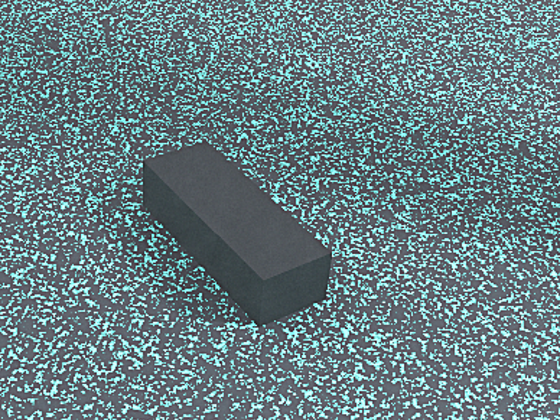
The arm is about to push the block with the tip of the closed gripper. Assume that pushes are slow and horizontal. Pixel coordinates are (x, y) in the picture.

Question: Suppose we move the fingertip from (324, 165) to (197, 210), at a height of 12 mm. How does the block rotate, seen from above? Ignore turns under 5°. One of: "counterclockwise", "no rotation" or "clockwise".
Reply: counterclockwise
